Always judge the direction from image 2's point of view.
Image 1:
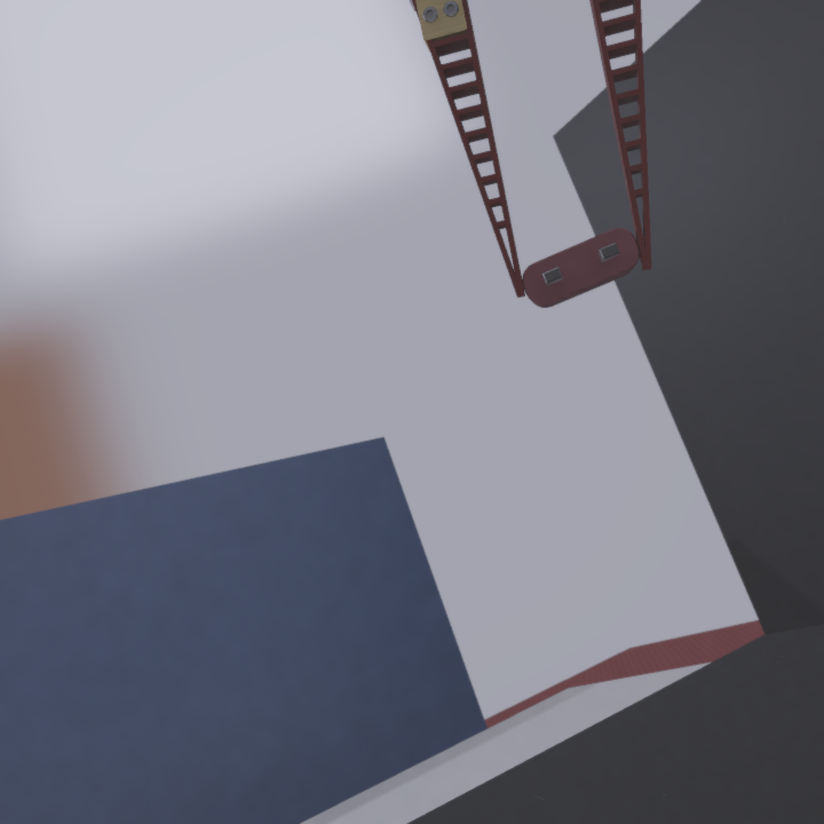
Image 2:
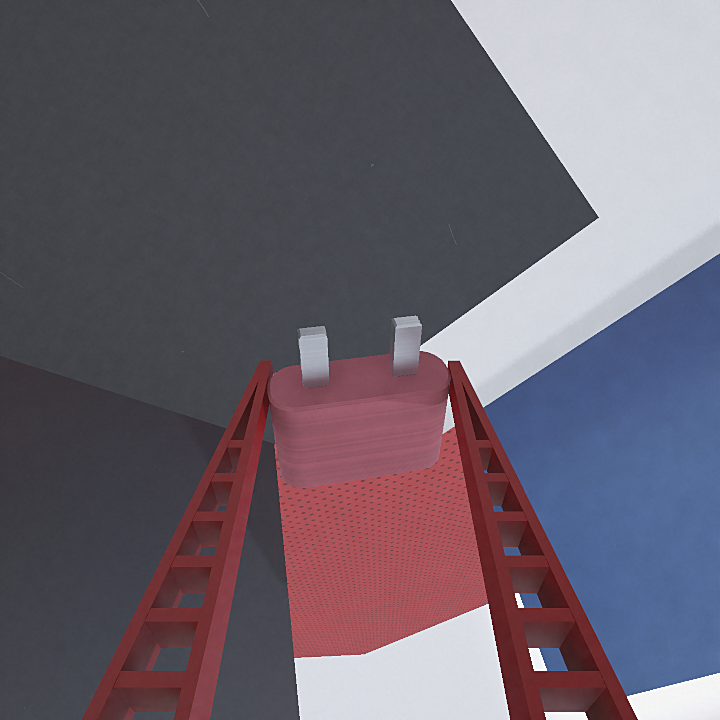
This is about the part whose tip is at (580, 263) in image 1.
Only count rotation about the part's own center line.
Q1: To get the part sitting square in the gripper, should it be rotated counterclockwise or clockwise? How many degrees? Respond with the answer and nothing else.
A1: Clockwise, 11.0°
